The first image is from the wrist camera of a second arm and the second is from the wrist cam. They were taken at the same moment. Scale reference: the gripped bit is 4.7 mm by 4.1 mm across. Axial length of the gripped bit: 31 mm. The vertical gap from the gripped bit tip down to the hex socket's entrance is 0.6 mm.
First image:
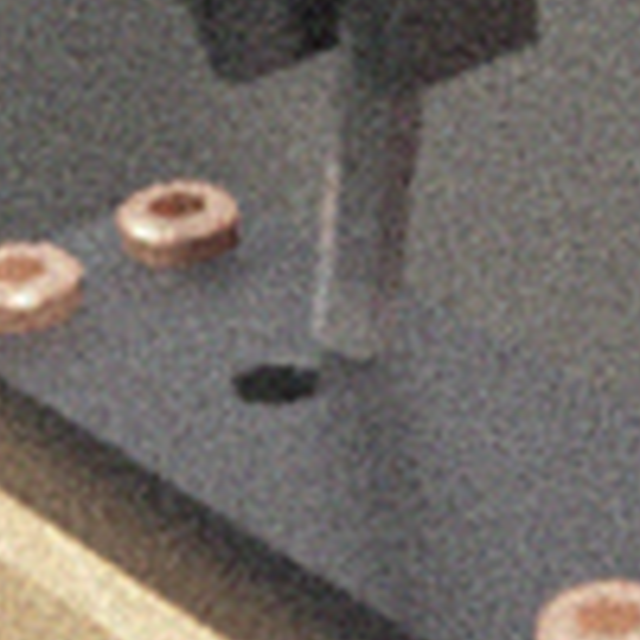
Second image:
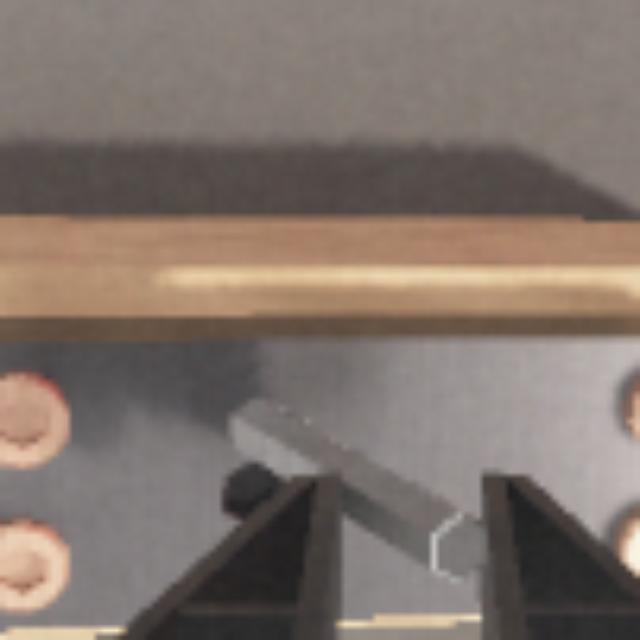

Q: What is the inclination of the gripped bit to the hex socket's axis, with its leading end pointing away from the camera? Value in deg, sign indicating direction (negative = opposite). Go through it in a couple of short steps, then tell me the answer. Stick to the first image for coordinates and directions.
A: If it were straight, the gripped bit would be seen about 61° from end-on
It's seen about 50° from end-on
Its rear end leans 61 - 50 = 11° towards the camera, so its leading end points away from the camera
Answer: 11
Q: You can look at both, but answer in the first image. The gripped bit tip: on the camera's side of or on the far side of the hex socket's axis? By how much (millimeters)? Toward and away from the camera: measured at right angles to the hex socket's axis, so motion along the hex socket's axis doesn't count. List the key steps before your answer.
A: The first image: leading end at [353, 336], hex socket at [278, 381]
The second image: leading end at [256, 426], hex socket at [255, 494]
Let g be the gap along the axis, d the offset away from the first image's camera, and s the offset to the right in the first image
s ≈ 4.2 mm
In the first image it looks 2.1 mm out along the axis: 0.87 g + 0.49 d - 0.01 s = 2.1
In the second image it looks -4.2 mm out along the axis: 0.33 g - 0.87 d - 0.36 s = -4.2
Solving: g = 0.6 mm, d = 3.3 mm
Answer: Far side, 3.3 mm
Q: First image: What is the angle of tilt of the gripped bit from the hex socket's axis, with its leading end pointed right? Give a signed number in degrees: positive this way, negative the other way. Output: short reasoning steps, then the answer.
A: Leading end at [353, 336]
10 mm back along its center line: [369, 188]
If it were straight, that would be at [339, 168]
The difference has a component of 27.1 px right
At about 19.27 px/mm, that's 27.1 / 19.27 = 1.4 mm
Its rear end leans asin(1.4 / 10) = 8° that way, so its leading end points left
Answer: -8
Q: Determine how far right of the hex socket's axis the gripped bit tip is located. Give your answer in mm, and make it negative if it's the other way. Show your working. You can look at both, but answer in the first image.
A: Leading end at [353, 336], hex socket at [278, 381]
Gap along the axis ≈ 0.6 mm
Pushed straight in, it lands at [354, 345]
Its miss has a component of 79.5 px right
Scale that way ≈ 18.78 px/mm
Offset = 79.5 / 18.78 = 4.2 mm
Answer: 4.2
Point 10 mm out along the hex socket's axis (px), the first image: [261, 212]
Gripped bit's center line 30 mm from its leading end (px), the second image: [455, 544]
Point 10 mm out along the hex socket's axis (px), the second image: [281, 534]
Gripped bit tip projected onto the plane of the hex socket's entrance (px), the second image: [255, 424]
